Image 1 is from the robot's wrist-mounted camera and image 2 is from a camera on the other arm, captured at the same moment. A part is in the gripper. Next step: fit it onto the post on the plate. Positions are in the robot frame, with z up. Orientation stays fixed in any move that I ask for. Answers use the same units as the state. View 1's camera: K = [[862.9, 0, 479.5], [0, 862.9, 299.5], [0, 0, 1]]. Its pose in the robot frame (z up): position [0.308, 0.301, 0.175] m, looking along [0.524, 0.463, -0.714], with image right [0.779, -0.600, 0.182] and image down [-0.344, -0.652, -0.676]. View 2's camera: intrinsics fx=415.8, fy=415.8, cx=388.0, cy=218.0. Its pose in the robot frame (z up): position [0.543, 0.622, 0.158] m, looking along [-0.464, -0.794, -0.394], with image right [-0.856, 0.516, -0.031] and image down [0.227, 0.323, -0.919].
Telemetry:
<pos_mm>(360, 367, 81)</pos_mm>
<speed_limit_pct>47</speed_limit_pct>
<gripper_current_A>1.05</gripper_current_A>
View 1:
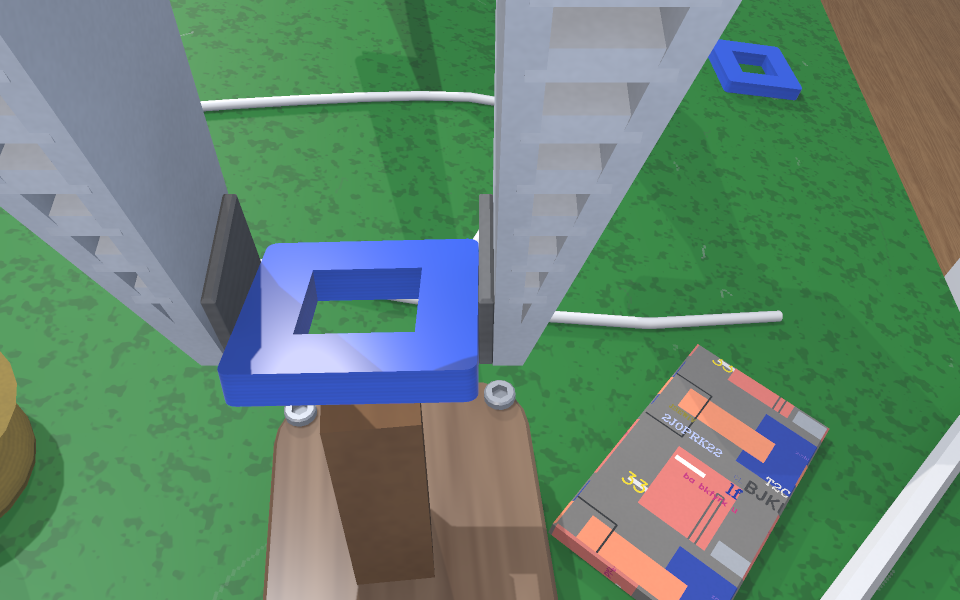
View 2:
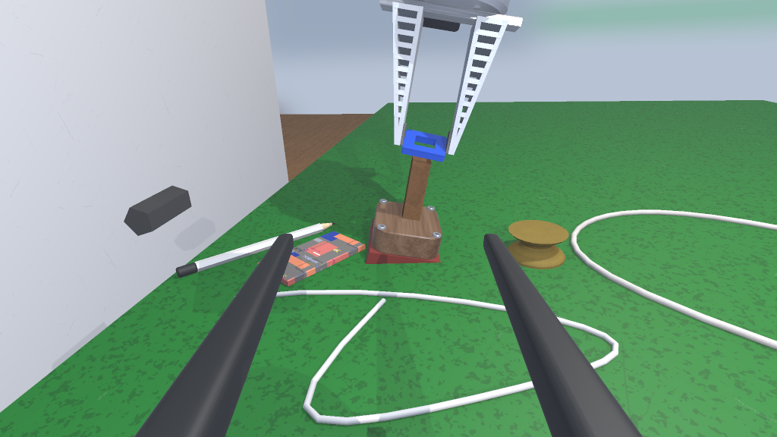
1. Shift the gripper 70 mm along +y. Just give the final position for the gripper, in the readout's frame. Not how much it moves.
(360, 437, 81)

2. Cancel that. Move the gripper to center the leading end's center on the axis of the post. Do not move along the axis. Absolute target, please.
(358, 364, 81)
